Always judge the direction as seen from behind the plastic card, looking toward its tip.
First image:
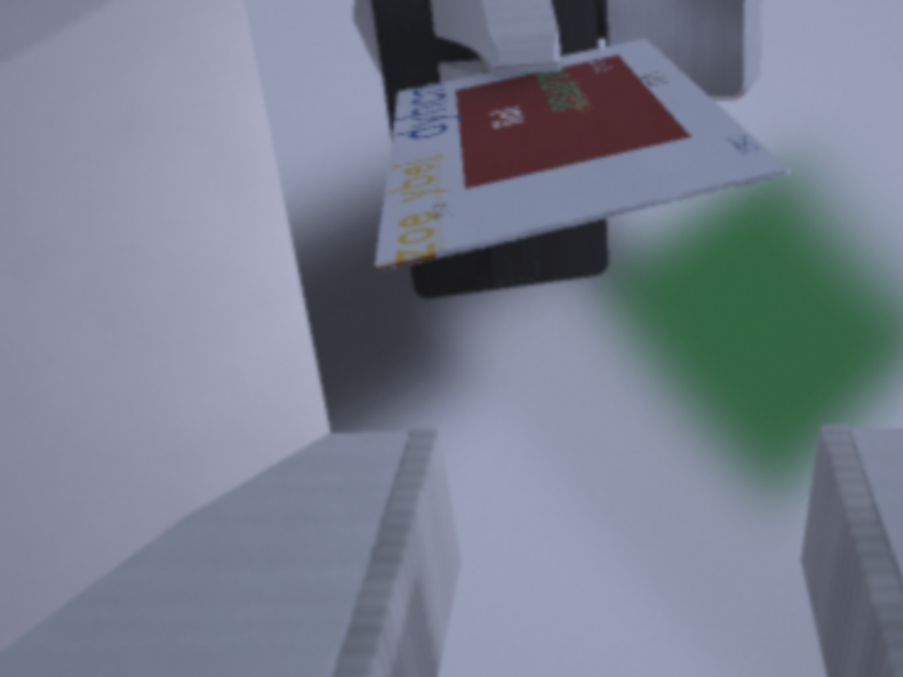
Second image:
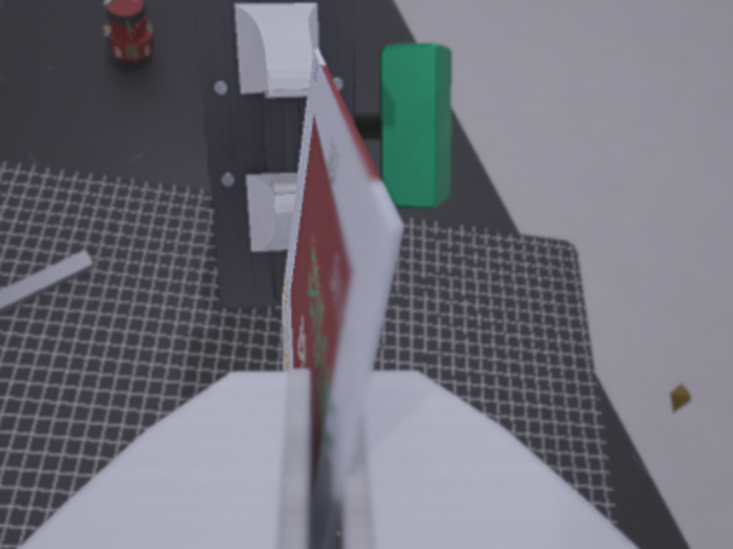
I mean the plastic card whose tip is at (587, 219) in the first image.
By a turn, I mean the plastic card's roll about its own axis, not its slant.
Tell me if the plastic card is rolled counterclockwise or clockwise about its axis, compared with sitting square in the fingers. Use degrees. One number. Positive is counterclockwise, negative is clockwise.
-8
